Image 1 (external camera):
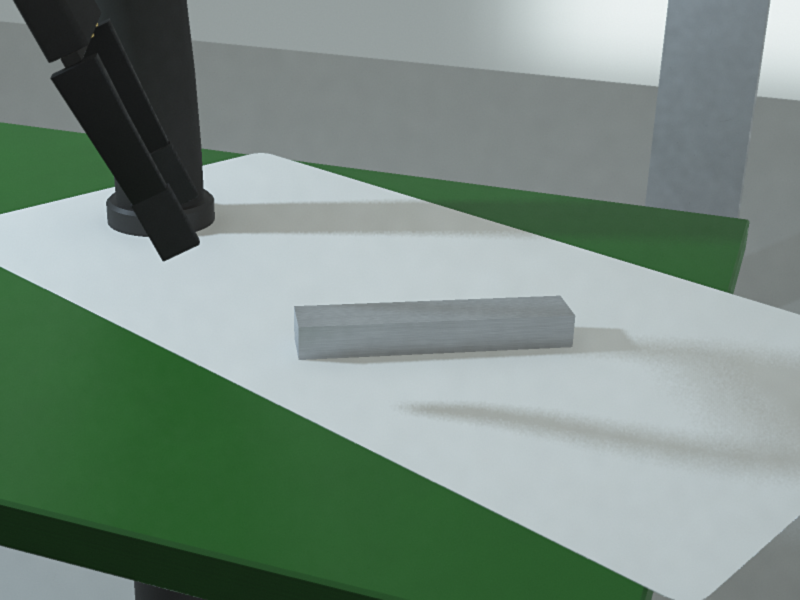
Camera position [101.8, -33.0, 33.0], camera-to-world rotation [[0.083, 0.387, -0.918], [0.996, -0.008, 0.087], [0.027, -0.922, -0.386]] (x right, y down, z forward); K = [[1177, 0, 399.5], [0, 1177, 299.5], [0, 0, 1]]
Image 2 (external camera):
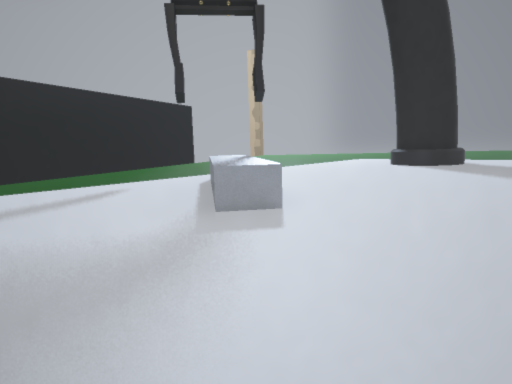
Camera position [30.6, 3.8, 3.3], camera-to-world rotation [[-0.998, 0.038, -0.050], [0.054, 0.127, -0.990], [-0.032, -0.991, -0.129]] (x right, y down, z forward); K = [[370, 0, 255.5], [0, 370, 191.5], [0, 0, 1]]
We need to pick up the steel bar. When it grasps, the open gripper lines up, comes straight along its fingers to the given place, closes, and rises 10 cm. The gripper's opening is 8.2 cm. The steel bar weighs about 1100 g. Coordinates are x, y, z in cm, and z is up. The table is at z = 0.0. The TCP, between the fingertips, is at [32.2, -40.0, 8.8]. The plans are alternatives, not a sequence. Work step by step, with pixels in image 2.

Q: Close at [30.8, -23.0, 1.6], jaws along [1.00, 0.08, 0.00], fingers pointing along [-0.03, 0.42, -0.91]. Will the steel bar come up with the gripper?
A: Open fingertips: [176, 171] and [289, 166]
Their height above the table: 1.6 cm
Way in: clear.
The fingers overlap it by 1.3 cm from their tips.
Width at the pads: 3.4 cm
Once gripped, the pads press on it head-on.
Weight: about 1100 g
Center of mass: [234, 174]
The pads can hold that.
Answer: Yes

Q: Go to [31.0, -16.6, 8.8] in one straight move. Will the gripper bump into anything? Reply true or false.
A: Path of the gripper's tip: [220, 97] to [224, 40]
Height above the table: 8.8 cm to 8.8 cm
Nothing is in the way.
Answer: false
